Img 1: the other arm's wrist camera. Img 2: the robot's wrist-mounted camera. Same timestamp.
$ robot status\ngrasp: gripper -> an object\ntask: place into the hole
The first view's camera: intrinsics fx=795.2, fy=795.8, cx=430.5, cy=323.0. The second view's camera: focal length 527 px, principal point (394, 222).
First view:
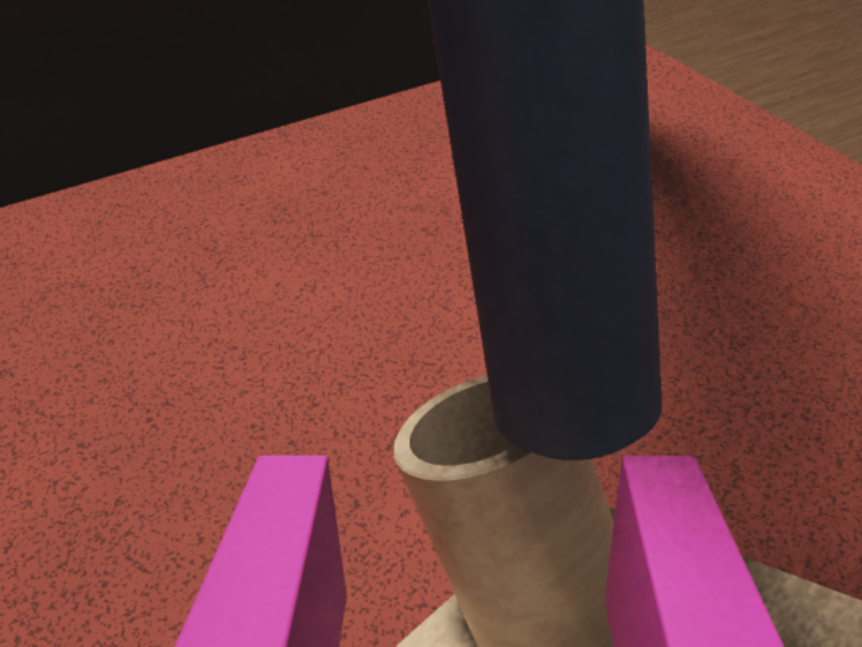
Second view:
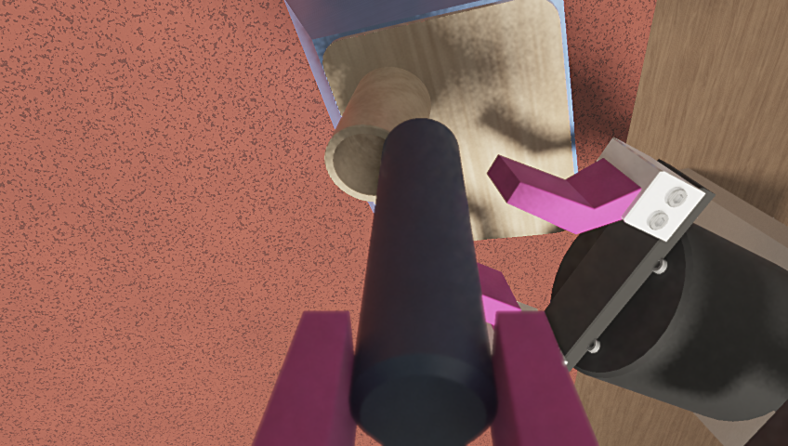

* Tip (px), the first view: (577, 418)
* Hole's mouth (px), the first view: (479, 419)
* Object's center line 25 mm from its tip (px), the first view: (559, 249)
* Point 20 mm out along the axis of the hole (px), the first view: (435, 304)
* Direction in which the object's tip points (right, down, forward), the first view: [0.17, 0.88, 0.44]
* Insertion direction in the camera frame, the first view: [0.34, 0.87, 0.36]
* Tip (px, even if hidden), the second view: (420, 151)
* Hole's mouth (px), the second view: (368, 166)
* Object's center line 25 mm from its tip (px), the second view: (421, 193)
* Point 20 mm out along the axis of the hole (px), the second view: (353, 206)
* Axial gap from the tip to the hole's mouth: 1.9 mm
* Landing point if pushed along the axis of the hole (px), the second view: (421, 148)
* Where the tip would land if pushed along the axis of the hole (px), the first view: (581, 430)

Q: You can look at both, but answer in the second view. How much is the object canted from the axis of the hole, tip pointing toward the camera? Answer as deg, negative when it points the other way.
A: -9.8

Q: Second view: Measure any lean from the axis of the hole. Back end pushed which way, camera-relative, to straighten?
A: Away from the camera.

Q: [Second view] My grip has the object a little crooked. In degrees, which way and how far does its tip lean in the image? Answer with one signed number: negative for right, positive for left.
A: 5.5°

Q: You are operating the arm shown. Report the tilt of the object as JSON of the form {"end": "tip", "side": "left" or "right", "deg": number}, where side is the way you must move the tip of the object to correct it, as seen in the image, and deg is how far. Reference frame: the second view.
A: {"end": "tip", "side": "right", "deg": 5.5}

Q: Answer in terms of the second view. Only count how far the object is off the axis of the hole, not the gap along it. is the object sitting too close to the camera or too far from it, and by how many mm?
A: too close to the camera, 12.3 mm

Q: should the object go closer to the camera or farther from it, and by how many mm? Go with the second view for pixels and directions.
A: farther from the camera, 12.3 mm

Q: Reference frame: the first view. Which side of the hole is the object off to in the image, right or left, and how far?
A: Right, 13.2 mm

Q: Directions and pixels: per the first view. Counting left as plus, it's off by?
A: -13.2 mm
